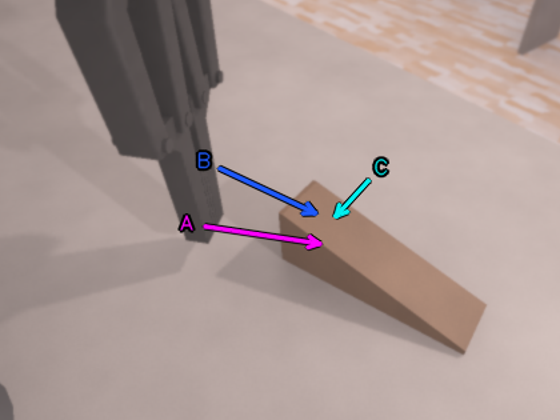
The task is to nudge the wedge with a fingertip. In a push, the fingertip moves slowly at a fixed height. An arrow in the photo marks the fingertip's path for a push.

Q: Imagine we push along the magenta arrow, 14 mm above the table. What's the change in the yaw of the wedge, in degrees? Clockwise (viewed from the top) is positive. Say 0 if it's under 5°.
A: 0
